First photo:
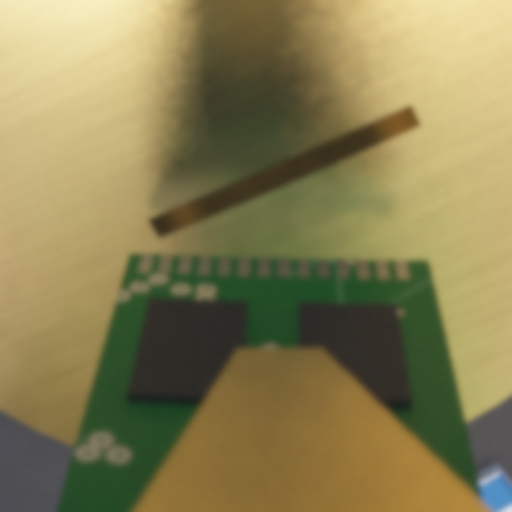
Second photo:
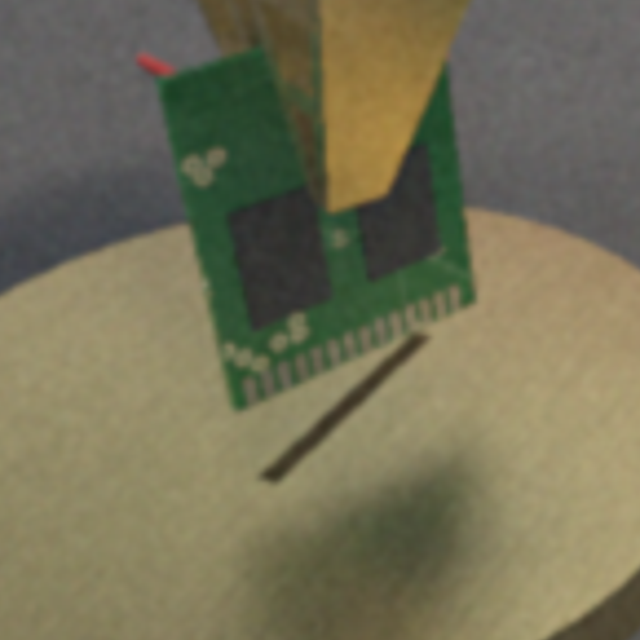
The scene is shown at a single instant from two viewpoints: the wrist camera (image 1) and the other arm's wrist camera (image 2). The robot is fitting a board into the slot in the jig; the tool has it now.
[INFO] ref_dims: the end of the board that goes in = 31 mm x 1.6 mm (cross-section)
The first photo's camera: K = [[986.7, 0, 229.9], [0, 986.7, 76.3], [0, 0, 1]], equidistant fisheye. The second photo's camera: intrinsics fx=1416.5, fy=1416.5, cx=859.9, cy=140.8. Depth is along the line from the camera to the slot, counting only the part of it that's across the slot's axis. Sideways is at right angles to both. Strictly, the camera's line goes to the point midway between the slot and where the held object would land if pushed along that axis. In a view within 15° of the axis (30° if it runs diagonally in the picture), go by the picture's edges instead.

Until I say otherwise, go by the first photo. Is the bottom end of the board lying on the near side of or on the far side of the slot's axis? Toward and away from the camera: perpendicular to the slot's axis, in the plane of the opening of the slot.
far side
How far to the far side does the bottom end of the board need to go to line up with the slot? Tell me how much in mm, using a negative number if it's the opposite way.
-5
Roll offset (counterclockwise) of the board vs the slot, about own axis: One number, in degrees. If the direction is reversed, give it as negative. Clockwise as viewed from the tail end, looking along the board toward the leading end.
-26
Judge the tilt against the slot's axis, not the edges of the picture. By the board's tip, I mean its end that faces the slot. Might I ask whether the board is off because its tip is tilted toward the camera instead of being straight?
No
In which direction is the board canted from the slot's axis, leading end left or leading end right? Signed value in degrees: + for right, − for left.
3
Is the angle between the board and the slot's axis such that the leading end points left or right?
right
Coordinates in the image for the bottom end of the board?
(279, 263)
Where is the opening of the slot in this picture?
(282, 174)
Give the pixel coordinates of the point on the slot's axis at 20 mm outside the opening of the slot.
(292, 275)
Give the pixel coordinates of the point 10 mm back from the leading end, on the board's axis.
(277, 317)
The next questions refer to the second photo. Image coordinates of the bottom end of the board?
(361, 353)
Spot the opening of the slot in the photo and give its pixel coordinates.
(351, 401)
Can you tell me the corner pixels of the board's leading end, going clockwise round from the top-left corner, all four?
(230, 408), (470, 299), (477, 304), (237, 414)
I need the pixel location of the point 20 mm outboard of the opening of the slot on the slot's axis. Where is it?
(338, 265)
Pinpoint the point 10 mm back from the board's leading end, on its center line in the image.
(348, 282)
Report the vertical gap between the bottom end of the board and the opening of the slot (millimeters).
10
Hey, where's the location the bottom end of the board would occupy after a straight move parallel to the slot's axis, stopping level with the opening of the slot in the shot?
(367, 423)
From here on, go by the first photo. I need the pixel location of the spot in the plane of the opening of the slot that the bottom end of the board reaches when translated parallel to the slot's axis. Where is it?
(275, 212)
